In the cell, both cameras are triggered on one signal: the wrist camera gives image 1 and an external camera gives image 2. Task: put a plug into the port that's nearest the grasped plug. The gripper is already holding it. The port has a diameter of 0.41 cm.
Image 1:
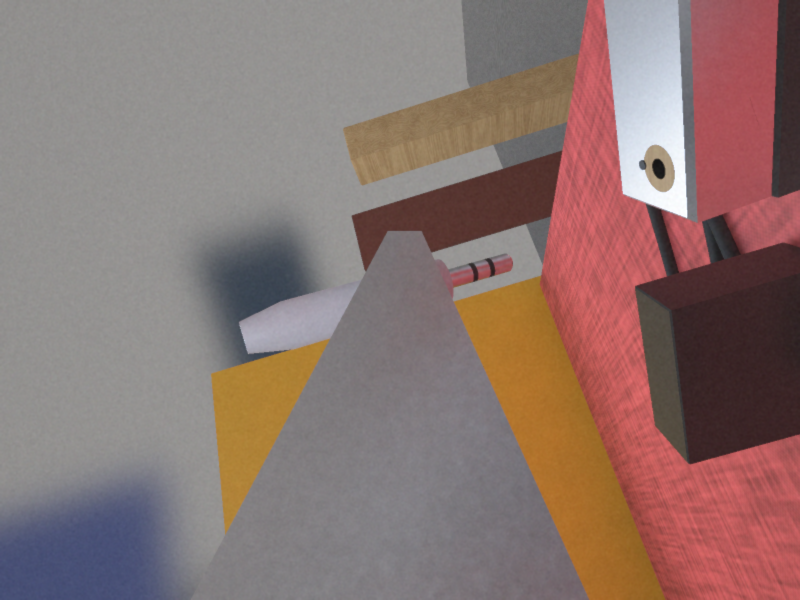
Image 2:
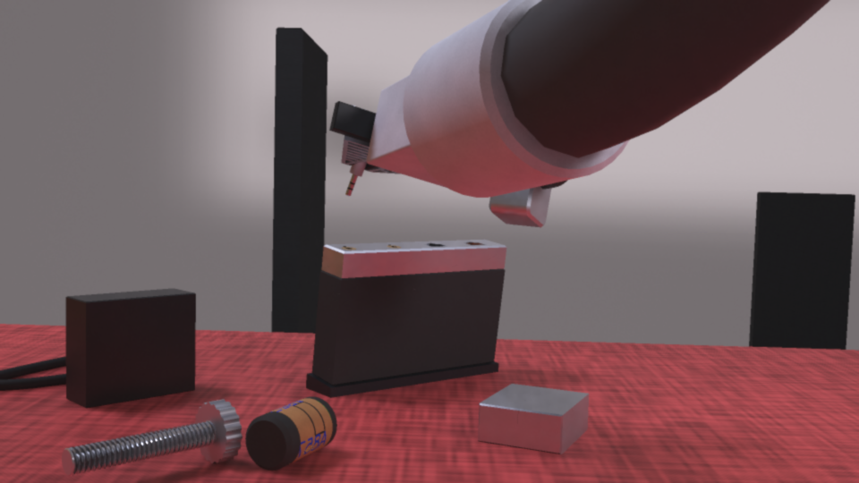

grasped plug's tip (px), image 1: (509, 261)
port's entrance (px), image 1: (658, 168)
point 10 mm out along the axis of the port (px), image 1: (611, 185)
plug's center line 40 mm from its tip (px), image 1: (300, 321)
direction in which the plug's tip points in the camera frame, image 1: [0.91, -0.27, 0.32]
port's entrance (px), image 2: (349, 248)
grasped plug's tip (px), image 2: (347, 195)
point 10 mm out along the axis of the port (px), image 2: (350, 232)
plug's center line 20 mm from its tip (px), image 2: (359, 164)
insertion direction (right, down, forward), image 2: [-0.10, 0.98, 0.17]
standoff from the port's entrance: 33.4 mm
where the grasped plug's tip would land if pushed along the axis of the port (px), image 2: (343, 249)
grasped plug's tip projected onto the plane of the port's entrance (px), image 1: (671, 203)
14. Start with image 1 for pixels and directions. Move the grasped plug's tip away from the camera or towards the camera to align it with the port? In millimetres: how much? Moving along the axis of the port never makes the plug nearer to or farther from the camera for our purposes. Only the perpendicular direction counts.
away, 0.3 mm
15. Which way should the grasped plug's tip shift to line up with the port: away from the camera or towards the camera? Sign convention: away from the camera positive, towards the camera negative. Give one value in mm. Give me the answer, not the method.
0.3
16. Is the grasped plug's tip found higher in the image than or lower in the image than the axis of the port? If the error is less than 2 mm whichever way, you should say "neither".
lower
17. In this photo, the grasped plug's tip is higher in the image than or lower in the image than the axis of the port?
lower
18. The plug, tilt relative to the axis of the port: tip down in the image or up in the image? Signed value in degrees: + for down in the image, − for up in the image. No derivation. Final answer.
4
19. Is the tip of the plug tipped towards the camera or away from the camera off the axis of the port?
away
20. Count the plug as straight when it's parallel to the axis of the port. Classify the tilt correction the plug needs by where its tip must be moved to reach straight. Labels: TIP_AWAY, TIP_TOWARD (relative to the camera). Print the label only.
TIP_TOWARD
